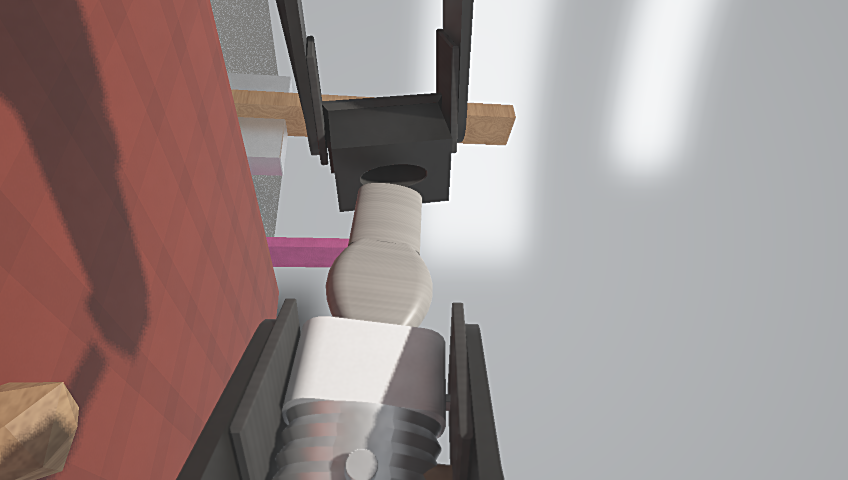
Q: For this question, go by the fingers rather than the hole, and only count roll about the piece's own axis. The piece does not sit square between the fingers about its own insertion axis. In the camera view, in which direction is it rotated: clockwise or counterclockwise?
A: Clockwise
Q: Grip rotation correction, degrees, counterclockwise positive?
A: +9°
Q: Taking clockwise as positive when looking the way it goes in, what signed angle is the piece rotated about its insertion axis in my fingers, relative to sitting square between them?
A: 9°
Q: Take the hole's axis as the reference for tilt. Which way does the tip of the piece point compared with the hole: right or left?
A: Right
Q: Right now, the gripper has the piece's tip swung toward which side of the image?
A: Right
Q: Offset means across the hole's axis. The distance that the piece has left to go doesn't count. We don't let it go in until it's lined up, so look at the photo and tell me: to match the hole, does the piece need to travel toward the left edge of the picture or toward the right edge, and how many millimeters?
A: Toward the right edge, 2 mm
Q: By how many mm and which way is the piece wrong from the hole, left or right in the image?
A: 2 mm left
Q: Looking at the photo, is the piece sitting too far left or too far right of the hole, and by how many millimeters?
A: Too far left, 2 mm
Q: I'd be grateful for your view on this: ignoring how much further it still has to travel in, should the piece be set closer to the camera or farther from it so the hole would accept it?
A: farther
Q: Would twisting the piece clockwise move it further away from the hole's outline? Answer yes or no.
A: Yes
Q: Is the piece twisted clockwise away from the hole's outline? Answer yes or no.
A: Yes
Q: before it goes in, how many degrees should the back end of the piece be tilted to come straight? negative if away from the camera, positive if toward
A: -2°
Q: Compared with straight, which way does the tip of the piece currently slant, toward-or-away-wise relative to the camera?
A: Away from the camera
